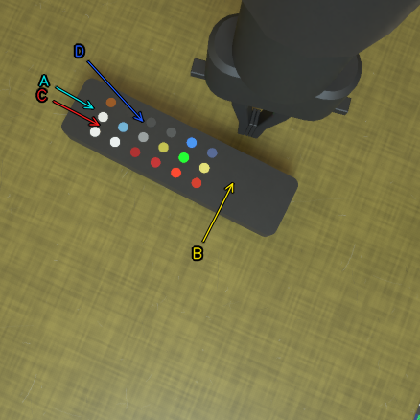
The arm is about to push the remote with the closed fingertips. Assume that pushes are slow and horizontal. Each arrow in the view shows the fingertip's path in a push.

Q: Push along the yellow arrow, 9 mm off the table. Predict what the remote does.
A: It slides, and turns counterclockwise by about 15° (seen from above).
